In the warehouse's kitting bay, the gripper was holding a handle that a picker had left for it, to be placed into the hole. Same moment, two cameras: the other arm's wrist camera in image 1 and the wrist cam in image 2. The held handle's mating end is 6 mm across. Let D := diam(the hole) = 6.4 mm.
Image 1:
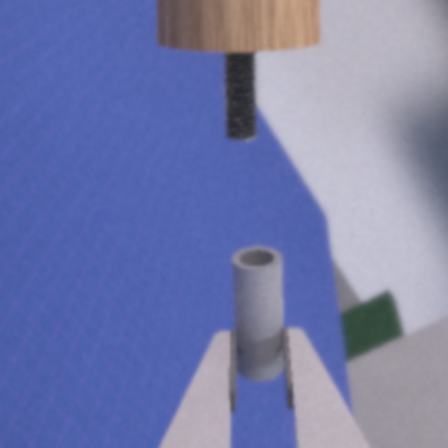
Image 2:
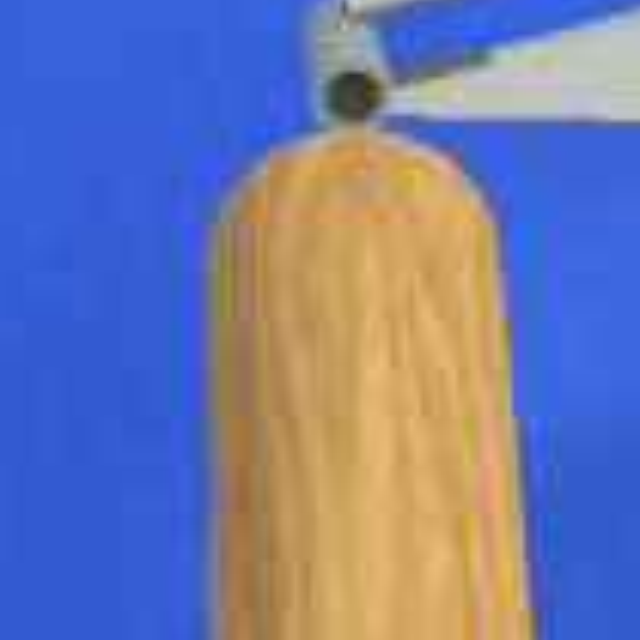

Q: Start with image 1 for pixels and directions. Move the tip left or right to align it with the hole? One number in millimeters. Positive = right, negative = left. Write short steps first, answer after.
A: Tip at (241, 137), hole at (257, 258)
Gap along the axis ≈ 22.6 mm
Pushed straight in, it lands at (245, 252)
Its miss has a component of 11.2 px left
Scale that way ≈ 5.38 px/mm
Offset = 11.2 / 5.38 = 2.1 mm
Answer: 2.1

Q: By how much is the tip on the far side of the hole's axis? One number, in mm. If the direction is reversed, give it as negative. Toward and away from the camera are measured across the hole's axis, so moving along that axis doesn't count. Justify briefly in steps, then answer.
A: Image 1: tip at (241, 137), hole at (257, 258)
Image 2: tip at (351, 197), hole at (352, 98)
Let g be the gap along the axis, d the offset away from image 1's camera, and s the offset to the right in image 1
s ≈ -2.1 mm
In image 1 it looks 21.2 mm out along the axis: 0.89 g + 0.46 d = 21.2
In image 2 it looks -2.4 mm across the axis (right is positive): -1.0 d = -2.4
Solving: g = 22.6 mm, d = 2.4 mm
Answer: 2.4

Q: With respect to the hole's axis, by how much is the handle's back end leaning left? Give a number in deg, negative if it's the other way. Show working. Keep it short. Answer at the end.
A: Tip at (241, 137)
10 mm back along its center line: (240, 80)
If it were straight, that would be at (239, 81)
The difference has a component of 1.0 px right
At about 5.8 px/mm, that's 1.0 / 5.8 = 0.2 mm
Its back end leans asin(0.2 / 10) = 1° that way, so its tip points left
Answer: -1
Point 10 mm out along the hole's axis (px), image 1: (255, 208)
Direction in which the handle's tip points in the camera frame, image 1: [0.00, 0.96, 0.27]
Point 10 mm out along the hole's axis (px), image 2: (360, 129)
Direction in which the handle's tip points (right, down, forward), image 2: [-0.06, -0.38, 0.92]
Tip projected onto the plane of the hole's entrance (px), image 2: (335, 119)
